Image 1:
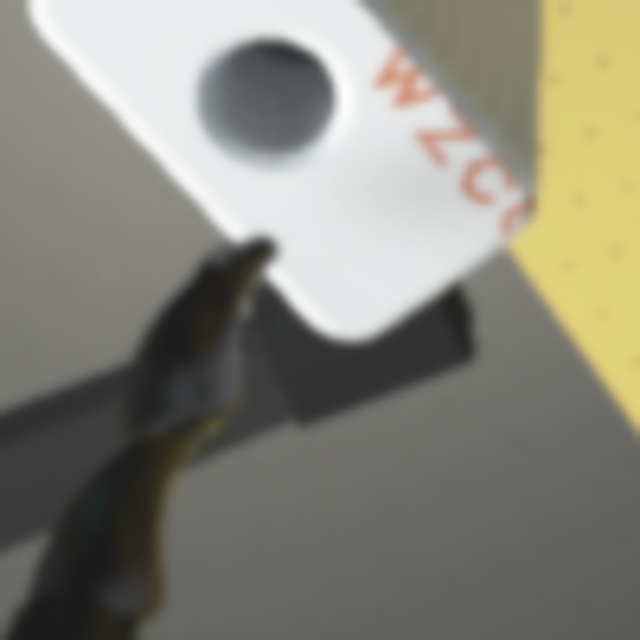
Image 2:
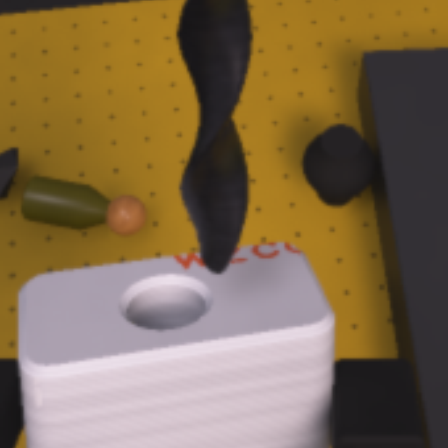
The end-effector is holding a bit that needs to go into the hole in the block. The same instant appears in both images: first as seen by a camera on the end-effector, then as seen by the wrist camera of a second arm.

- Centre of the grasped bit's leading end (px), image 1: (235, 264)
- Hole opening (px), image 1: (272, 101)
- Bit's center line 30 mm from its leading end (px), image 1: (121, 536)
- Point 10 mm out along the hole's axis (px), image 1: (257, 162)
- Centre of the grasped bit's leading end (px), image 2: (214, 251)
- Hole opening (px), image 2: (166, 301)
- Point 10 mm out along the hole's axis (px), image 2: (164, 232)
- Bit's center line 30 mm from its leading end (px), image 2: (214, 30)
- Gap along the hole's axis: 10 mm
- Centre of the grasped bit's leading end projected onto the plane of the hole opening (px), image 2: (215, 325)
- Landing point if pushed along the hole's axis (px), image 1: (253, 197)

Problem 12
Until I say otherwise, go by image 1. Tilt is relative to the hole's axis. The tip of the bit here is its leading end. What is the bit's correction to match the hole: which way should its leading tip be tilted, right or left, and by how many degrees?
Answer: Left, 5 degrees

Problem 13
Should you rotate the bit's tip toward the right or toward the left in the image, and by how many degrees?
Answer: Toward the left, 5°

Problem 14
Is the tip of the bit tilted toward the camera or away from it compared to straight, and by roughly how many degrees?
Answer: Toward the camera, 6°

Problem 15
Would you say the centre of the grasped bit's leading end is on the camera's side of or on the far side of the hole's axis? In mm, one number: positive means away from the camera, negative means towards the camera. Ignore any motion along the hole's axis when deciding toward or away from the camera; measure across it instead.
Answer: 8

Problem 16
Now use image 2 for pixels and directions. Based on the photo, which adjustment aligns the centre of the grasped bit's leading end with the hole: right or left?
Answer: Left
